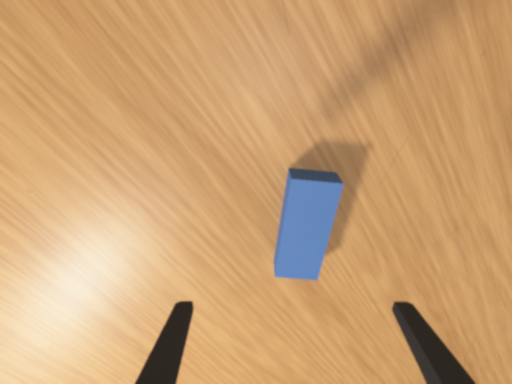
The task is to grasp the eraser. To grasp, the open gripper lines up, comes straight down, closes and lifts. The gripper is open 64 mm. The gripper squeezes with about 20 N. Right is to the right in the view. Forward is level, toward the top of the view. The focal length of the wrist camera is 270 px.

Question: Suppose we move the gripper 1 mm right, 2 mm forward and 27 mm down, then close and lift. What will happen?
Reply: The fingers miss it, and close on air.
